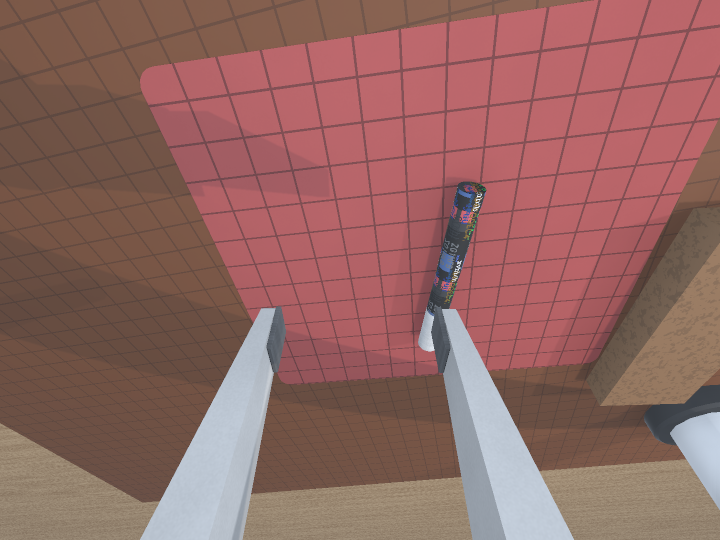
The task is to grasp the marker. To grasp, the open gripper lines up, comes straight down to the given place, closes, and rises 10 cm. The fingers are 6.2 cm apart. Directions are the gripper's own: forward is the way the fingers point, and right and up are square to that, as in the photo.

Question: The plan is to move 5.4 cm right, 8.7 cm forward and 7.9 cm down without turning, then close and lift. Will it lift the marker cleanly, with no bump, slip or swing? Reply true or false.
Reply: true

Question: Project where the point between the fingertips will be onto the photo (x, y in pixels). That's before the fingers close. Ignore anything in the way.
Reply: [431, 303]

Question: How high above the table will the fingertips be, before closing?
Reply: 0.6 cm

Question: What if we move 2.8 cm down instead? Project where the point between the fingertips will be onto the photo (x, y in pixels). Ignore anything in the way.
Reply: [358, 359]

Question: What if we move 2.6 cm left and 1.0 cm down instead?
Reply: [298, 334]

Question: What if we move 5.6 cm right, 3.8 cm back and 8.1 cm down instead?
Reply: [474, 491]

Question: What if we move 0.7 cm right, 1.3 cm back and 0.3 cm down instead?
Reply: [375, 349]

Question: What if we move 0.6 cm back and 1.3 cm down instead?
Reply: [358, 350]

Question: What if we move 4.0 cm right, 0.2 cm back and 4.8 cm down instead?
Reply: [439, 386]

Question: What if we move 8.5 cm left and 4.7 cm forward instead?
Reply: [193, 250]

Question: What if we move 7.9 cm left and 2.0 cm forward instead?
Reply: [186, 286]
